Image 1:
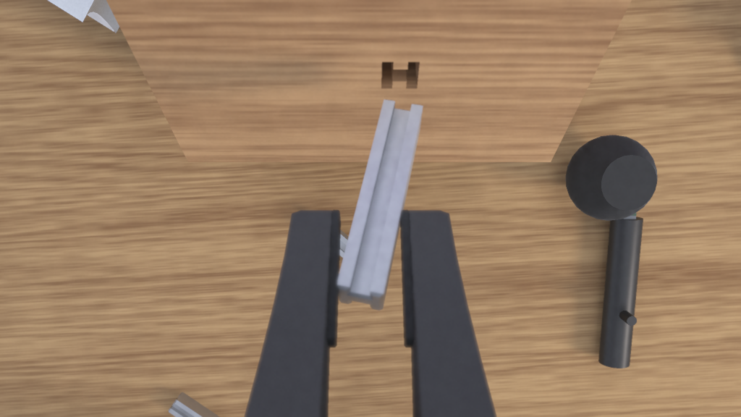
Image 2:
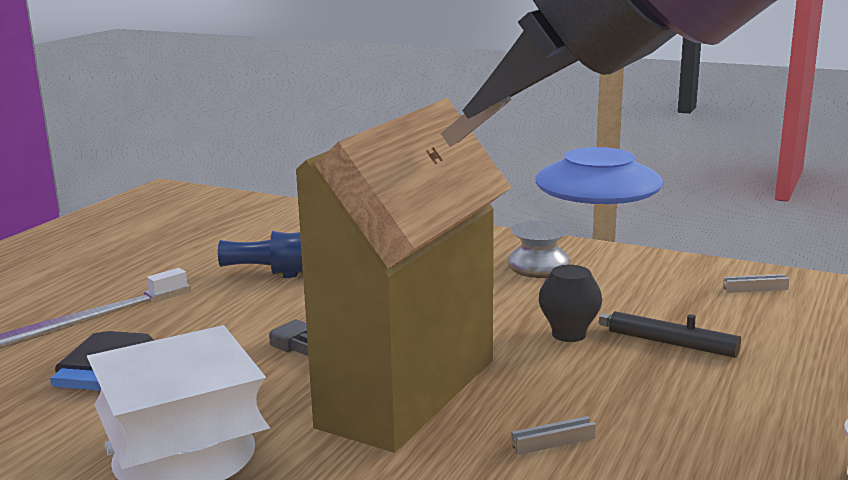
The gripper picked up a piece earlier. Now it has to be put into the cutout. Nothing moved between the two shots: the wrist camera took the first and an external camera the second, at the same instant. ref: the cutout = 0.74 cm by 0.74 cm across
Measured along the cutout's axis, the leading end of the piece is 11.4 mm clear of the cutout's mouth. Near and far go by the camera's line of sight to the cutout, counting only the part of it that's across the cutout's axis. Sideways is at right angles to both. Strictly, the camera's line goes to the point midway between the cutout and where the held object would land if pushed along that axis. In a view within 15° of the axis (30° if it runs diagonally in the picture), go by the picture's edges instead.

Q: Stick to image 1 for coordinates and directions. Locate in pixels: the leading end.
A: (402, 113)
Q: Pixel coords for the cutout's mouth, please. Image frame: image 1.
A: (399, 75)
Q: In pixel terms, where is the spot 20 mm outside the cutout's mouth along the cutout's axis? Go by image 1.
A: (403, 155)
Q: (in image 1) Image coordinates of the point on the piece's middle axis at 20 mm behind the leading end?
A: (381, 204)
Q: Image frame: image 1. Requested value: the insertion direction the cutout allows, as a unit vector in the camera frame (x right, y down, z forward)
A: [0.00, -0.86, 0.51]
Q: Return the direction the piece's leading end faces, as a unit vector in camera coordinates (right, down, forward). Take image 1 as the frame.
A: [0.21, -0.86, 0.47]
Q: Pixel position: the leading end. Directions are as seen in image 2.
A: (449, 138)
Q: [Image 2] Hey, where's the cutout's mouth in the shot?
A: (434, 155)
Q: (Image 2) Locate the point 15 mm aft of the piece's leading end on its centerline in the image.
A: (470, 121)
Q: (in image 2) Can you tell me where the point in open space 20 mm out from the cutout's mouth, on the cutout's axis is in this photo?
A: (465, 130)
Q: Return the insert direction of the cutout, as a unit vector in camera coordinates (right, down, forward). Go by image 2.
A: [-0.65, 0.49, 0.58]
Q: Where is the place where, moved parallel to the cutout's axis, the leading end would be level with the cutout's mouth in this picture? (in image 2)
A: (432, 152)
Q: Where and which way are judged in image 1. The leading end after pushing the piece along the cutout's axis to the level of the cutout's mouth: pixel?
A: (401, 69)
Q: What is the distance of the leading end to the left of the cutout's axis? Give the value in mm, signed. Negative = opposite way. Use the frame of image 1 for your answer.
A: -0.3
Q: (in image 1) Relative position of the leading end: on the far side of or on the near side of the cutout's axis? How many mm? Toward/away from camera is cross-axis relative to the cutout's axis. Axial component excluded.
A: 1.7 mm to the near side
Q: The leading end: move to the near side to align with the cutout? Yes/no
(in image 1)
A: No
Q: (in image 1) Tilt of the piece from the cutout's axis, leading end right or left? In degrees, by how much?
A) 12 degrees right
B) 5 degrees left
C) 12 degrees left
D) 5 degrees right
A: A
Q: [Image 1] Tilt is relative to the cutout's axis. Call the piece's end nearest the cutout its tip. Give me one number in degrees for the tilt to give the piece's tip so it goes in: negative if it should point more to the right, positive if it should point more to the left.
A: +12°
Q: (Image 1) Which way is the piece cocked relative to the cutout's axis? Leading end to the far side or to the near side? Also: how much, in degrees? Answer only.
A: 1 degree to the near side
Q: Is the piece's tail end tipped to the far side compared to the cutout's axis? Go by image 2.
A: No
